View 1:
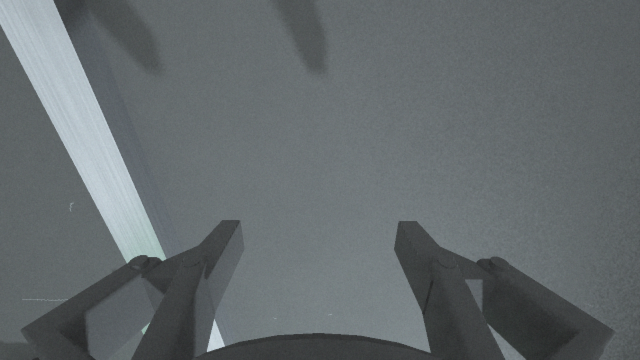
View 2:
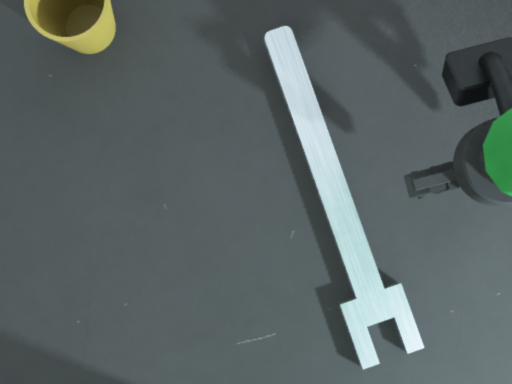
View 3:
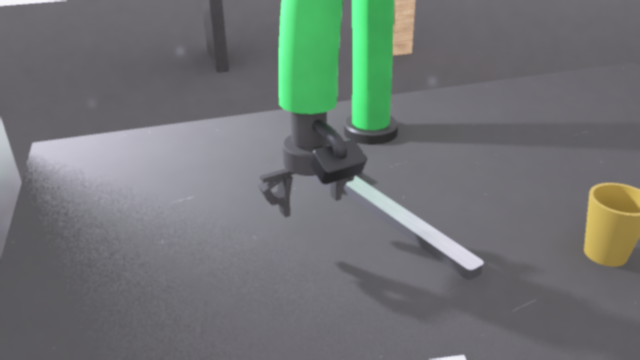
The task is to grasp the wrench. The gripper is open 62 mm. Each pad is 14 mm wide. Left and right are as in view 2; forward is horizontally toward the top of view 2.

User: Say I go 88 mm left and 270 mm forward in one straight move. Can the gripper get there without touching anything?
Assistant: Yes.
